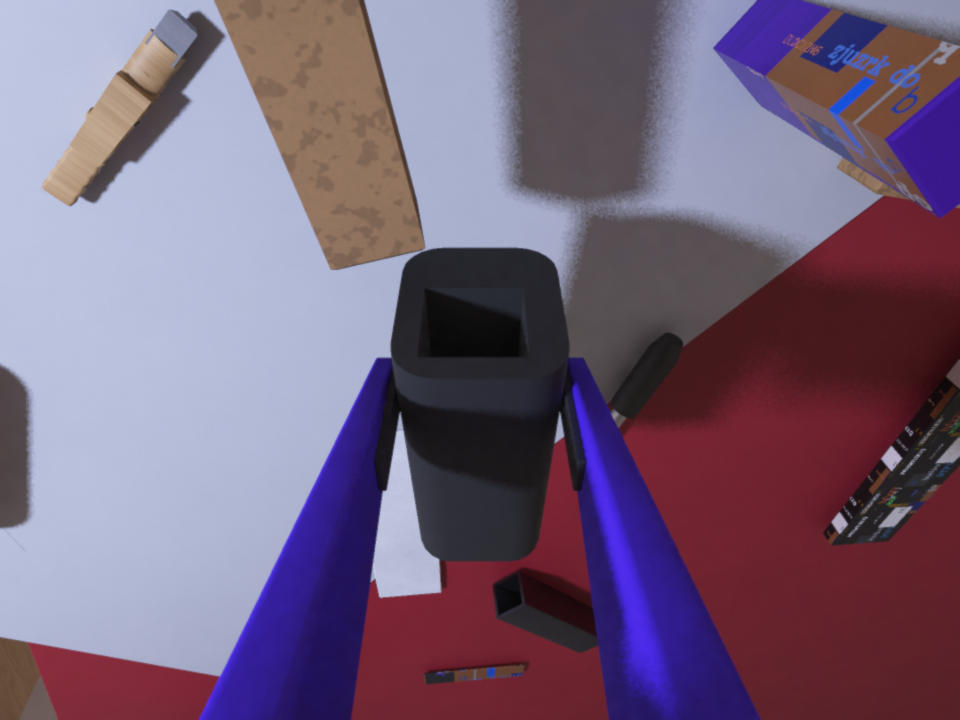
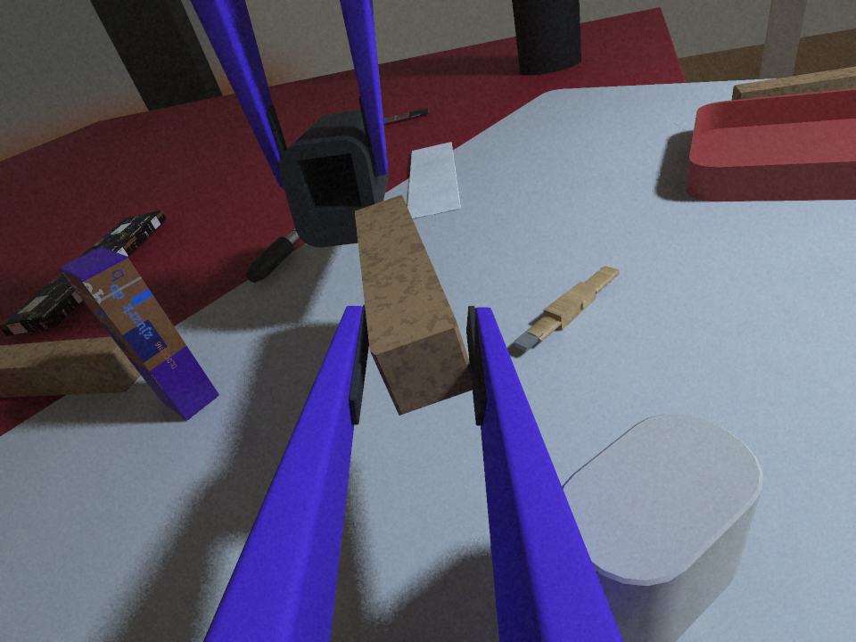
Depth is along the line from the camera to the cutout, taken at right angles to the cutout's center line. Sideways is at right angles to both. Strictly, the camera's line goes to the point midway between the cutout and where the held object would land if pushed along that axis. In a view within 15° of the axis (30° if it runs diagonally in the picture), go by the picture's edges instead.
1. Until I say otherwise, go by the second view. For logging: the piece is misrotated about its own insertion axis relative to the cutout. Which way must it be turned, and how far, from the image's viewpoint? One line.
clockwise 10 degrees
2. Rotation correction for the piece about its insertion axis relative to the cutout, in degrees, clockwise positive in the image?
+10
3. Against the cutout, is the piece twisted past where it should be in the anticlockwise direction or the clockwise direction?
anticlockwise
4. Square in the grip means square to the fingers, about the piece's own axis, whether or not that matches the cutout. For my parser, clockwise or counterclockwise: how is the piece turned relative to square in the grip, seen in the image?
counterclockwise
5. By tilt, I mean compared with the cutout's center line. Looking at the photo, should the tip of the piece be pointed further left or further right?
It should be pointed further right.
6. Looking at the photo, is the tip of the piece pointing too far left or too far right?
It's pointing too far left.
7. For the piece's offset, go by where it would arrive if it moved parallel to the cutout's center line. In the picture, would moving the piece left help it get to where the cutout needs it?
Yes
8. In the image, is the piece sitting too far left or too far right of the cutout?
Right
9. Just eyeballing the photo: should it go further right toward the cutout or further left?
It should go further left.
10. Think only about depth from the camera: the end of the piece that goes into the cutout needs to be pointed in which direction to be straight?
Toward the camera
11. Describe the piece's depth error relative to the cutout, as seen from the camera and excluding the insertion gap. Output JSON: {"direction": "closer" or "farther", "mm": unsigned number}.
{"direction": "farther", "mm": 4}
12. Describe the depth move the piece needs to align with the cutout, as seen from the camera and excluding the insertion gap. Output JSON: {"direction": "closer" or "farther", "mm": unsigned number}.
{"direction": "closer", "mm": 4}
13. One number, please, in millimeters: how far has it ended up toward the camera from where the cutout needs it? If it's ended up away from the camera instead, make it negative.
-4 mm
